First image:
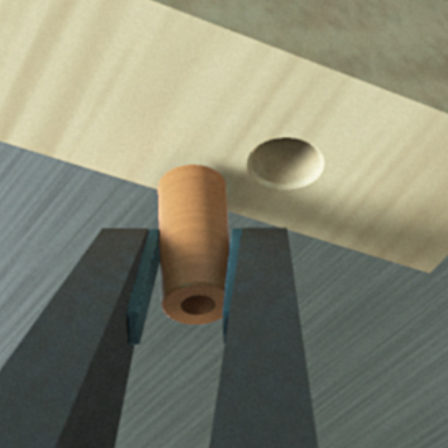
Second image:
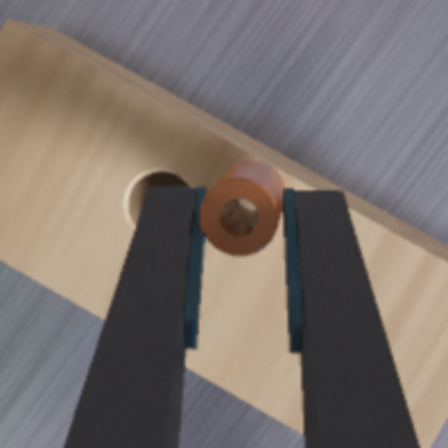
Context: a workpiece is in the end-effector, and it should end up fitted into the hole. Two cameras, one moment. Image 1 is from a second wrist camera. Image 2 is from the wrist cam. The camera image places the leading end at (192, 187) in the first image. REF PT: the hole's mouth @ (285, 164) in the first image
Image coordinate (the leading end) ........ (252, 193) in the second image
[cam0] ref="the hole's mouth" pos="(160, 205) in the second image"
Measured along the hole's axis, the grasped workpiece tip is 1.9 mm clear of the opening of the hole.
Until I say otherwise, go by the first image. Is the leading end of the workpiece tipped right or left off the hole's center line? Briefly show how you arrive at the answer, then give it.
Leading end at (192, 187)
20 mm back along its center line: (197, 295)
If it were straight, that would be at (188, 295)
The difference has a component of 8.8 px right
At about 7.31 px/mm, that's 8.8 / 7.31 = 1.2 mm
Its rear end leans asin(1.2 / 20) = 3° that way, so its leading end points left
Answer: left
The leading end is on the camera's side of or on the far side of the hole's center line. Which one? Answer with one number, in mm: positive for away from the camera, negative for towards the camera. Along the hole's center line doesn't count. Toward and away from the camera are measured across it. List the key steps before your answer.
Leading end at (192, 187), hole at (285, 164)
Gap along the axis ≈ 1.9 mm
Pushed straight in, it lands at (192, 177)
Its miss has a component of 13.8 px away from the camera
Scale that way ≈ 4.49 px/mm
Offset = 13.8 / 4.49 = 3.1 mm
Answer: 3.1
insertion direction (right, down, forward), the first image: [-0.08, -0.78, 0.62]
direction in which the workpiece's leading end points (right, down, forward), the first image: [-0.13, -0.78, 0.61]
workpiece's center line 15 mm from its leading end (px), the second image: (243, 209)
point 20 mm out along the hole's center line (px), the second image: (141, 229)
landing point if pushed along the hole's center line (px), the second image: (253, 191)
